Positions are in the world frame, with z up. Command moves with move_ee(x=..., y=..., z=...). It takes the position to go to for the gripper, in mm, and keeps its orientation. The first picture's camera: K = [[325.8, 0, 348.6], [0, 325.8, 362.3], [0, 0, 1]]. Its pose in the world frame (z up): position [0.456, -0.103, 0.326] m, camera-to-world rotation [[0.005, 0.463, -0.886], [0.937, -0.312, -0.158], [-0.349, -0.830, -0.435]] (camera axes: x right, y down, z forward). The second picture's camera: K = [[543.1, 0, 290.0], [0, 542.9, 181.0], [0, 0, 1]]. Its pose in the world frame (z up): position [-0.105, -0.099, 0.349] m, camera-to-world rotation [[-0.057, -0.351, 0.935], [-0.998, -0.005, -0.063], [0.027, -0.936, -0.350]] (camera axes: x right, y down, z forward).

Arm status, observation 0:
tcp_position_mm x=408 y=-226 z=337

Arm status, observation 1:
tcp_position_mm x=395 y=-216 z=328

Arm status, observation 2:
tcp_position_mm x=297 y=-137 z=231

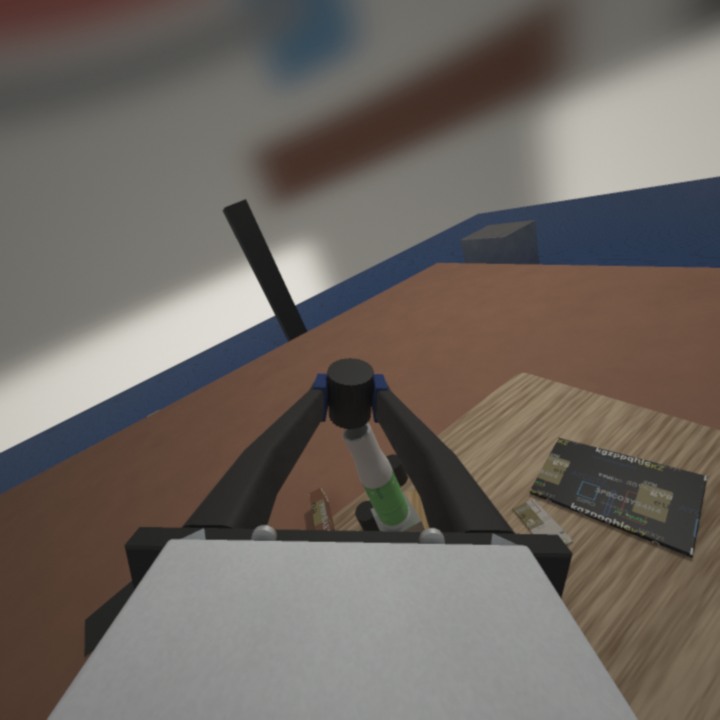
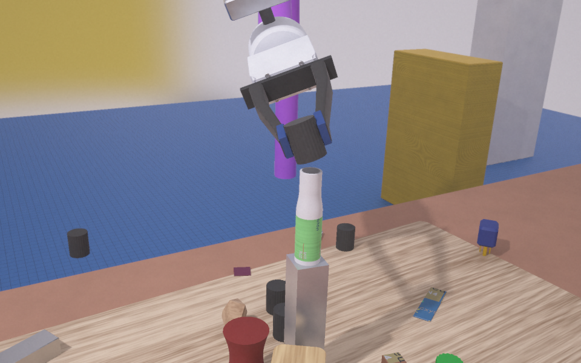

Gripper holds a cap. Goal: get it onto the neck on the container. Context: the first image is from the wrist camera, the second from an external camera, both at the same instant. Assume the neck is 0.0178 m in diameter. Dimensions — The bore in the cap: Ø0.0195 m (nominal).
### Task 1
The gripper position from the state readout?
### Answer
x=297 y=-137 z=231
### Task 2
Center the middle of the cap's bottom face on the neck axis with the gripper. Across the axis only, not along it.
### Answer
move_ee(x=300, y=-137, z=231)
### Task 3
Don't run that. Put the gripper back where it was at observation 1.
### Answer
move_ee(x=395, y=-216, z=328)
